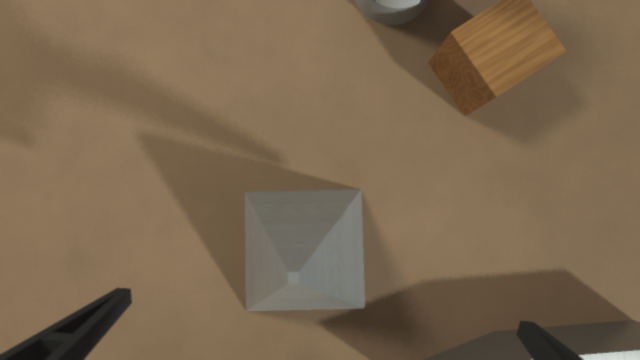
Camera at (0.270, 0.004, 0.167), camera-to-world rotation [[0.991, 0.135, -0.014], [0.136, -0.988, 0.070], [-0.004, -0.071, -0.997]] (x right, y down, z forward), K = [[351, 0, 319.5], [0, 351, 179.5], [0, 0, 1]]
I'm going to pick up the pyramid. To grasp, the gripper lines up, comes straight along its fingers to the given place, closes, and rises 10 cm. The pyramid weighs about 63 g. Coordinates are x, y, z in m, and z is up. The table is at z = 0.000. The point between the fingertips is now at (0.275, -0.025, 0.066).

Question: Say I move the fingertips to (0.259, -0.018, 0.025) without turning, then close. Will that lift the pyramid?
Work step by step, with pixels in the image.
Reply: Open fingertips: (150, 245) and (422, 267)
Their height above the table: 0.025 m
Way in: clear.
The fingers overlap it by 0.027 m from their tips.
Width at the pads: 0.035 m
Once gripped, the pads press on it about 25° from head-on.
Weight: about 63 g
Center of mass: (302, 254)
The pads can hold that.
Answer: Yes.

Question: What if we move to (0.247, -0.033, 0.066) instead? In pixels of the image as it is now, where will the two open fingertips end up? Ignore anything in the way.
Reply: (29, 310) and (415, 342)
